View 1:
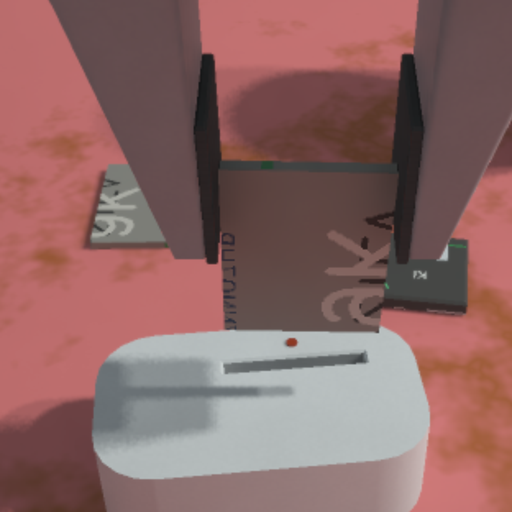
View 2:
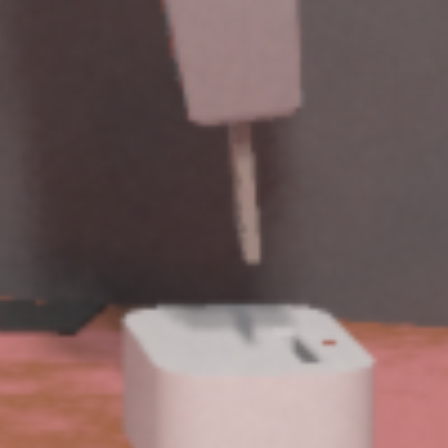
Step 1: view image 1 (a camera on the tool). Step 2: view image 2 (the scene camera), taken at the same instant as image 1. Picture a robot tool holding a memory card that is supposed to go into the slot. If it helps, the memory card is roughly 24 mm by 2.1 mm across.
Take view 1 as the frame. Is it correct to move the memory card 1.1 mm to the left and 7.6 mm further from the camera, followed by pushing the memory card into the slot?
Not yet. Swing the memory card's upper end 5 deg further from the camera, pivoting on its bottom. Roll it 6 deg anticlockwise, as seen from its upper end. Then make that move, and push it straight in.
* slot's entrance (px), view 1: (294, 361)
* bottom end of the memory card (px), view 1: (301, 327)
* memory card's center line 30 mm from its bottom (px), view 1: (308, 177)
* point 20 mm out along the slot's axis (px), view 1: (294, 271)
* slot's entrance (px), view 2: (298, 345)
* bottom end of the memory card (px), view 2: (248, 246)
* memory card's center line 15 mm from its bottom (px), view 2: (240, 146)
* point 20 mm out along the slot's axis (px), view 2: (300, 212)
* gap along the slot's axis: 15.0 mm
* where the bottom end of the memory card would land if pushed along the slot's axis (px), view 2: (247, 347)
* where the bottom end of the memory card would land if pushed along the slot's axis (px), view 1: (301, 394)
